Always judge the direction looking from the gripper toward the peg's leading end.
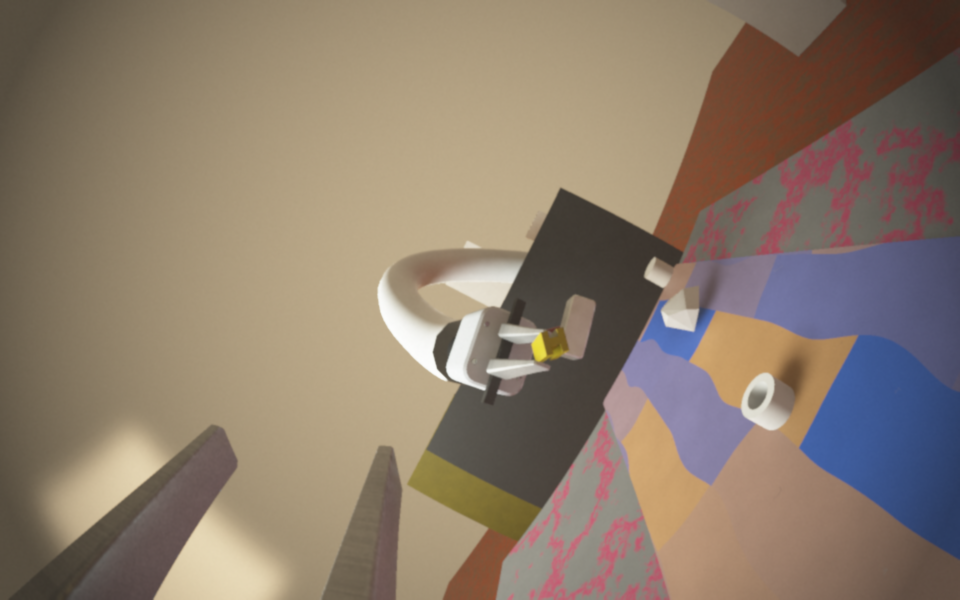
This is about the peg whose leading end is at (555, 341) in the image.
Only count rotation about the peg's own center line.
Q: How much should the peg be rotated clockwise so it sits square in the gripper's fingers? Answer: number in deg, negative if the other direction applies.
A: -31
